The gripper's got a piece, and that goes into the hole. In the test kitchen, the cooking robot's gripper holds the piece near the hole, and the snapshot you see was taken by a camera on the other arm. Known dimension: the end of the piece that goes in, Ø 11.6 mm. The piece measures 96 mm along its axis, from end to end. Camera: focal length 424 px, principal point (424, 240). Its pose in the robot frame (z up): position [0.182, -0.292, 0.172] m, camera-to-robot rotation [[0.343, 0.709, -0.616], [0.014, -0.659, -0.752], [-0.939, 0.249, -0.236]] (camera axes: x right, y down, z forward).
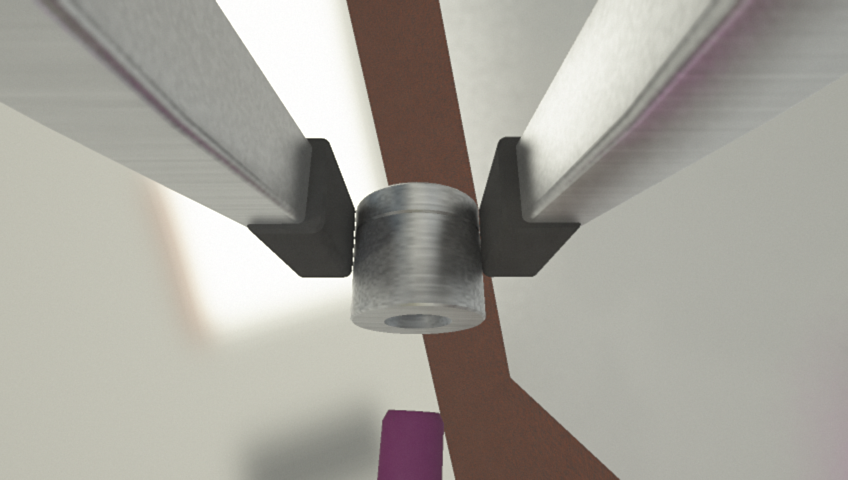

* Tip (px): (413, 411)
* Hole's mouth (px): (418, 322)
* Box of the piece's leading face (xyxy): [388, 409, 439, 413]
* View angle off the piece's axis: 89°
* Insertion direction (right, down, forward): [-0.01, -0.92, 0.39]
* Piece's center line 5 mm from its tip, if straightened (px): (413, 440)
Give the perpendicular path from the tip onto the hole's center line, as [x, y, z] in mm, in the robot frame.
[1.6, 4.2, -0.4]
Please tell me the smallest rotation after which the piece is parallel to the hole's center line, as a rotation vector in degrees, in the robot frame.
[1, 4, 0]
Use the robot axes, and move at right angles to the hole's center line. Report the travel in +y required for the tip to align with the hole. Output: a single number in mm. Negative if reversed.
4.2
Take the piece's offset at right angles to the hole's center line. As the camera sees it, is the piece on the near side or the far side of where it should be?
the far side
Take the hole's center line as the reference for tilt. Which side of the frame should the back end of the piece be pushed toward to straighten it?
Right
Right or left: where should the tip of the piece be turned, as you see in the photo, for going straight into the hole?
left
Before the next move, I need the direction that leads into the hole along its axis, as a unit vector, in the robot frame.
[-0.90, 0.31, -0.31]
